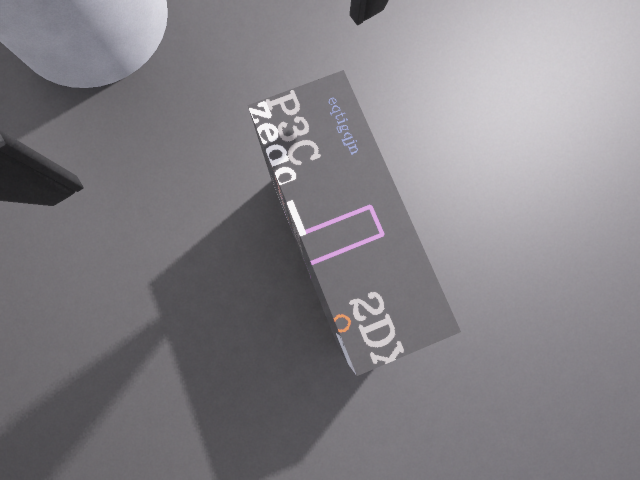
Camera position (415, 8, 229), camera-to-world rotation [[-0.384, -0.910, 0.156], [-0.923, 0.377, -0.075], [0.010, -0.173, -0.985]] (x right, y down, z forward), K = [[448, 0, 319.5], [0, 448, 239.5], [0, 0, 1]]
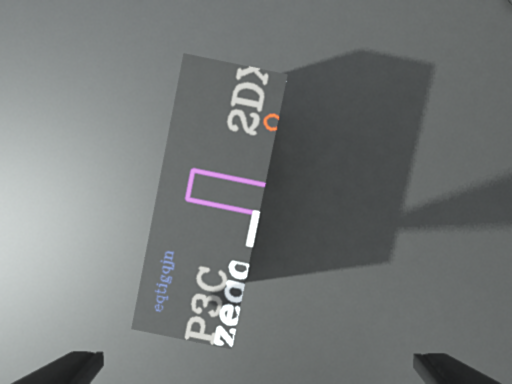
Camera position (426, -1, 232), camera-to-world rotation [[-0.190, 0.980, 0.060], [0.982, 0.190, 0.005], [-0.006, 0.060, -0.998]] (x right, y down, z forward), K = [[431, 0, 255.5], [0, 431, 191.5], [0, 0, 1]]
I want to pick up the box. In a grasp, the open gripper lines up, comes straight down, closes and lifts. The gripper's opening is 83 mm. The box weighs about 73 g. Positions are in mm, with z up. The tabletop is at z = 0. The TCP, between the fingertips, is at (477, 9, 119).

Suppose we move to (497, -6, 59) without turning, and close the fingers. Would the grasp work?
No

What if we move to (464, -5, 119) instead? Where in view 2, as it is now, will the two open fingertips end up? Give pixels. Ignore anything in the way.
(63, 301) and (373, 303)

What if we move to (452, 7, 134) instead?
(93, 280) and (452, 282)
